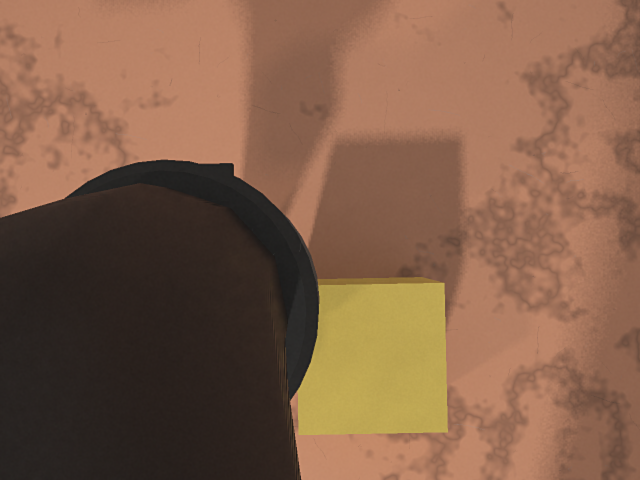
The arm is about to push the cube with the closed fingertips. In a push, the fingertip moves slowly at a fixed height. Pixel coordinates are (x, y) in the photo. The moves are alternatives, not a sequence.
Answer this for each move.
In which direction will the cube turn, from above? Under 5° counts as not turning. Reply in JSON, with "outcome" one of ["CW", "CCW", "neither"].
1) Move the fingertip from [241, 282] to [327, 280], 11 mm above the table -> {"outcome": "CW"}
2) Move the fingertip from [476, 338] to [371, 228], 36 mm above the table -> {"outcome": "CCW"}
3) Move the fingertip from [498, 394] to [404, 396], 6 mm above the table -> {"outcome": "CW"}
